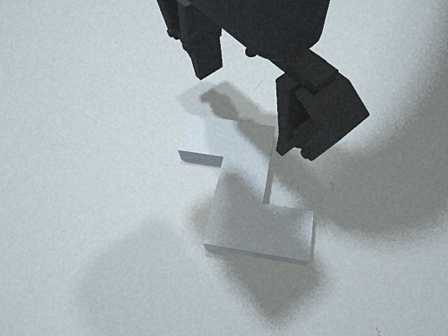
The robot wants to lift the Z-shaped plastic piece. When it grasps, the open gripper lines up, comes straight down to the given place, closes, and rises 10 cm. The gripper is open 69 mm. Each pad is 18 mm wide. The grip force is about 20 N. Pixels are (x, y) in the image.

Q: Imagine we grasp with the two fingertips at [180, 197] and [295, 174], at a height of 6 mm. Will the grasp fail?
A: No
